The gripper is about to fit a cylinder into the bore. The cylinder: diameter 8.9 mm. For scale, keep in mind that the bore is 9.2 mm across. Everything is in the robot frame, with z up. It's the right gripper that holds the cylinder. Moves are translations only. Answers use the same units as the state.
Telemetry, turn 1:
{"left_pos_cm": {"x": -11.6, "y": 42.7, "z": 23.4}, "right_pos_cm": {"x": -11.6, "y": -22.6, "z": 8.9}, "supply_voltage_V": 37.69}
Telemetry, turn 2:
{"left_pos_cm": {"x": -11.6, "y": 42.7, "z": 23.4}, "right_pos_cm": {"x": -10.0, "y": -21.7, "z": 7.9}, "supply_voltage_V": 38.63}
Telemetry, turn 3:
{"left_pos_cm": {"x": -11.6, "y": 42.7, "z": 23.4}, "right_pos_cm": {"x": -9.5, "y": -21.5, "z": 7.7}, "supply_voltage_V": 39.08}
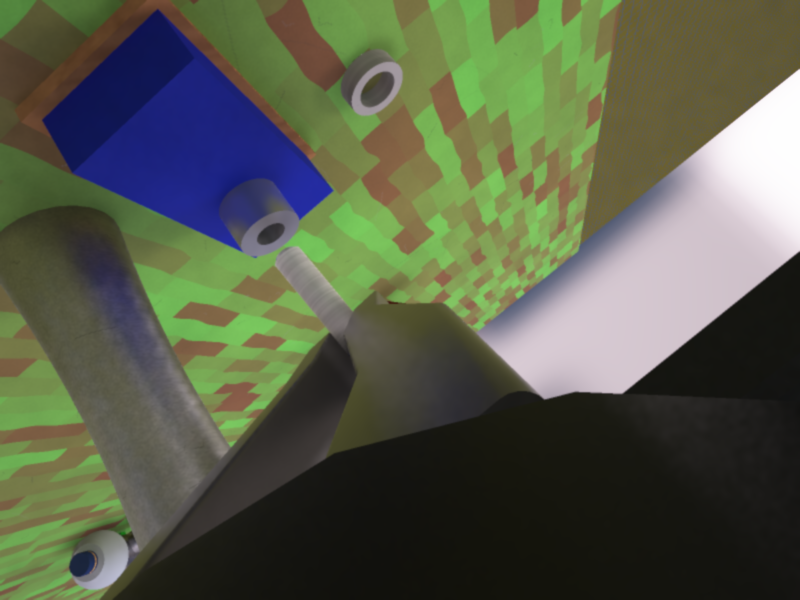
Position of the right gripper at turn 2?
{"x": -10.0, "y": -21.7, "z": 7.9}
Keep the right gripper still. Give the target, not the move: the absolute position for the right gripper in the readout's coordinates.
{"x": -9.5, "y": -21.5, "z": 7.7}
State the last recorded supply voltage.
39.08 V
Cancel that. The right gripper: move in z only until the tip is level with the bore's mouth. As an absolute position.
{"x": -9.5, "y": -21.5, "z": 7.1}
